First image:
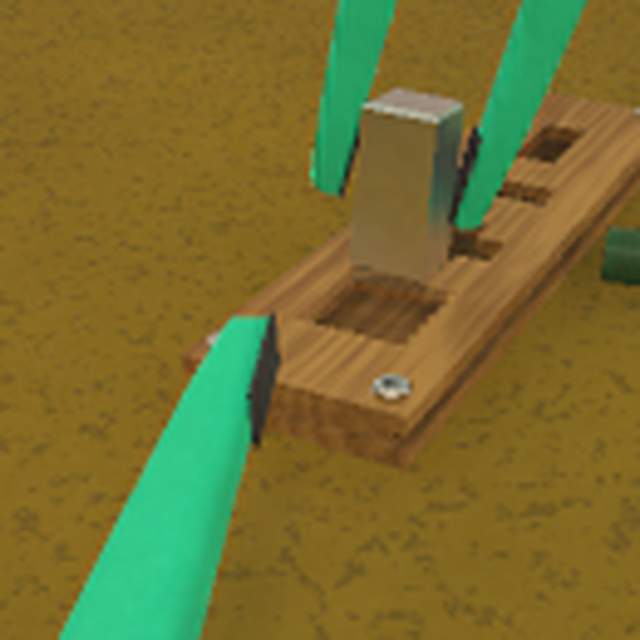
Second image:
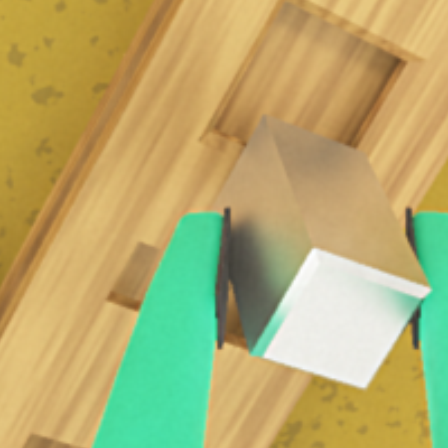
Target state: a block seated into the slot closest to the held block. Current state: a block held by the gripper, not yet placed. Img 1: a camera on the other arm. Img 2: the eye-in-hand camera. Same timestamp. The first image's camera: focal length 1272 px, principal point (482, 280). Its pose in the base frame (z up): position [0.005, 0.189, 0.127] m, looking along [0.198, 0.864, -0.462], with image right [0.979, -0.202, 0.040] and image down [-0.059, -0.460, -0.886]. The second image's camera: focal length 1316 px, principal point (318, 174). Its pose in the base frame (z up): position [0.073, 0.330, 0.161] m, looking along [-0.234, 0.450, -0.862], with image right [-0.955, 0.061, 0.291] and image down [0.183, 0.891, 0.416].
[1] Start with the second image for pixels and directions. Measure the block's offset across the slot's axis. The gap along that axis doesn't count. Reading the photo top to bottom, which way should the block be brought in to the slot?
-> Toward the top
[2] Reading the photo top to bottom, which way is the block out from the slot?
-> Toward the bottom
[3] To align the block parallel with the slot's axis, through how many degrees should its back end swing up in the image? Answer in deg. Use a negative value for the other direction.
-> 5
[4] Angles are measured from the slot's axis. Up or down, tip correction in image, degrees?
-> Down 5°
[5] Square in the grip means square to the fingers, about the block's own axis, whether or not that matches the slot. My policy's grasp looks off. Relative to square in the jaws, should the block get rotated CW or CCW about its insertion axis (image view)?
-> CCW
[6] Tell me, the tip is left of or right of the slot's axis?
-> Left
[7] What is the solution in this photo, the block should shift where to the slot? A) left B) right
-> B
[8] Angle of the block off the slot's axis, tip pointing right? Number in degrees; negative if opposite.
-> 5
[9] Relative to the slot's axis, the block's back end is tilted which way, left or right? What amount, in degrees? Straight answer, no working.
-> 5° left
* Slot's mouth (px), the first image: (376, 305)
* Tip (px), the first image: (398, 265)
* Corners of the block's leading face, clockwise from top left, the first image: (354, 268), (381, 247), (441, 262), (417, 283)
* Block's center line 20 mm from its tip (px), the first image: (408, 166)
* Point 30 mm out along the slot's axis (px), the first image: (376, 157)
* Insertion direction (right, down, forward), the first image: [-0.04, 0.89, 0.46]
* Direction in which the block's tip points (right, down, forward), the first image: [-0.12, 0.92, 0.38]
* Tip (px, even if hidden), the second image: (287, 177)
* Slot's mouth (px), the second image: (314, 100)
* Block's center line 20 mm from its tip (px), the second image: (318, 263)
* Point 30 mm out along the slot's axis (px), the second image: (393, 201)
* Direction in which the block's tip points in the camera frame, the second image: [-0.20, -0.50, 0.84]
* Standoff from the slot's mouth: 4 mm
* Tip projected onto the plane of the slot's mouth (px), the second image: (278, 163)
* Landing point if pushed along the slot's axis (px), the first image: (398, 283)
